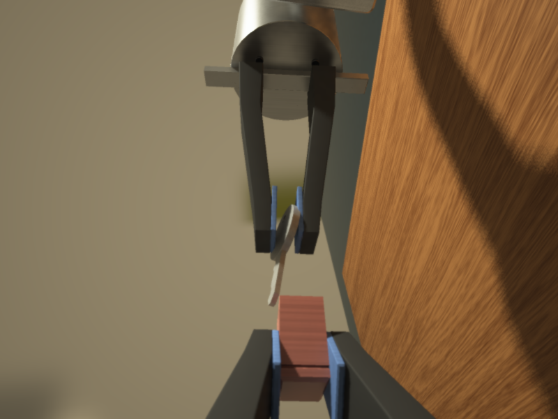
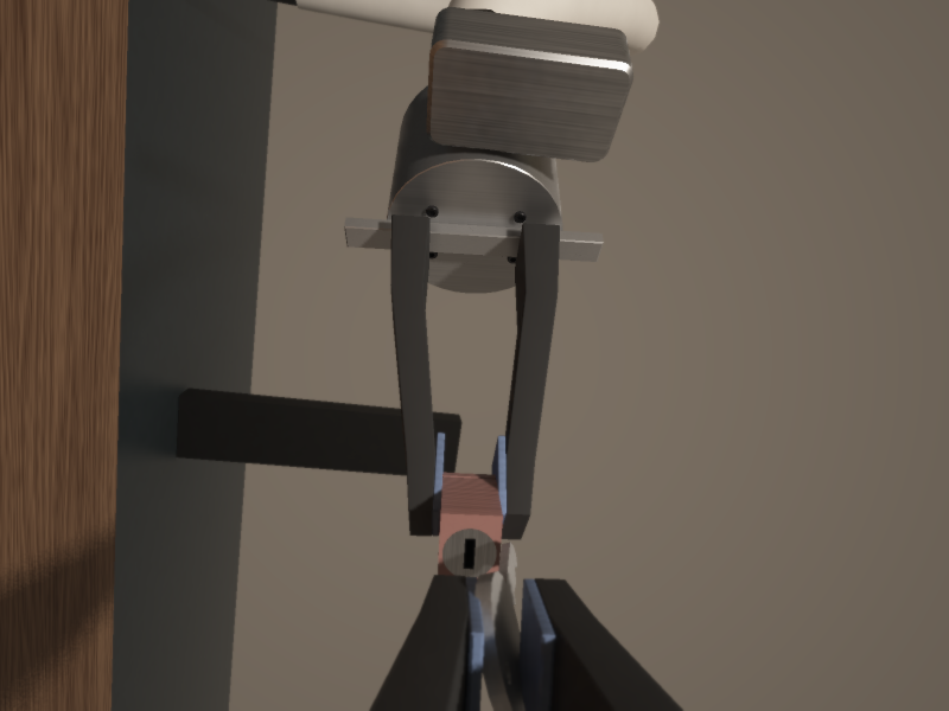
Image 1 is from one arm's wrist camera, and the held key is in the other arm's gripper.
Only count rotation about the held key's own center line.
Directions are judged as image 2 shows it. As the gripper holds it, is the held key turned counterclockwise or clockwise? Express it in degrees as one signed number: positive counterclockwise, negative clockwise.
19
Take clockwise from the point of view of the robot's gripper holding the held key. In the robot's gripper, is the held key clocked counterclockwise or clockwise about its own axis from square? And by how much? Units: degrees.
19 degrees counterclockwise
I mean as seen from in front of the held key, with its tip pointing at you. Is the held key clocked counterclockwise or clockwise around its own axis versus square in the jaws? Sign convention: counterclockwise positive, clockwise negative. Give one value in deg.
-19
